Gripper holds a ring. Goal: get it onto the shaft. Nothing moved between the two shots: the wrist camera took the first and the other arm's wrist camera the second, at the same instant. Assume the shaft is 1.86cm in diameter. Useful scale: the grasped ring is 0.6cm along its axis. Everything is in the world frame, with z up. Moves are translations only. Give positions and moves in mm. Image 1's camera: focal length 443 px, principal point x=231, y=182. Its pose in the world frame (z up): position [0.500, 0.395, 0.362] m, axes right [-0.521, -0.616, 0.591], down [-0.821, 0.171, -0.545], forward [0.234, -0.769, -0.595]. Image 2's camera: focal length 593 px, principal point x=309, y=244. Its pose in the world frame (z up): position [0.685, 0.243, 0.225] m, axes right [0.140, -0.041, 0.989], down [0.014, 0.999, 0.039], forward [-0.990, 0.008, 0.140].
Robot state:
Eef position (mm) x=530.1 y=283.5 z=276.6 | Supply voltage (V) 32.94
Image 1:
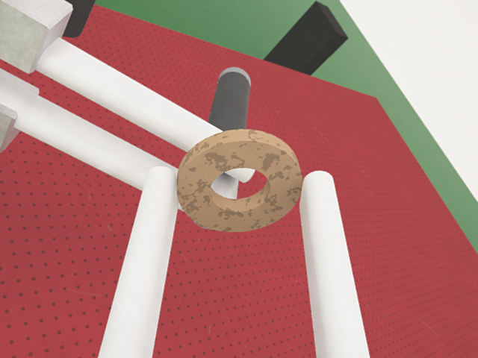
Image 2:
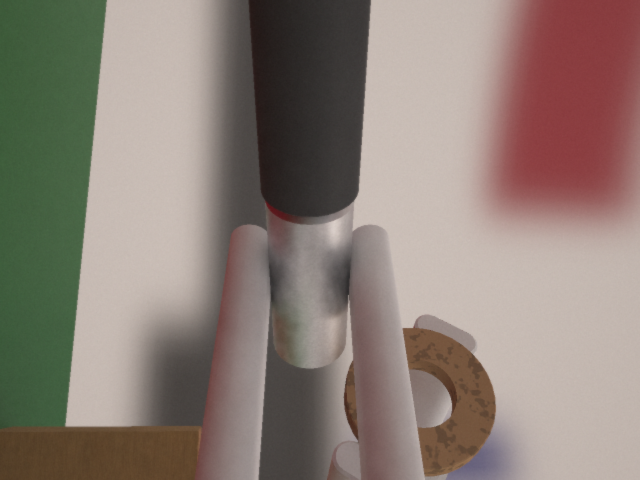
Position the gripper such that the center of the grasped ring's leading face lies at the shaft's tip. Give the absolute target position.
x=530.2 y=271.2 z=246.4
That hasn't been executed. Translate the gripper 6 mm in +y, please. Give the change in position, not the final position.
x=0.0 y=6.0 z=0.0
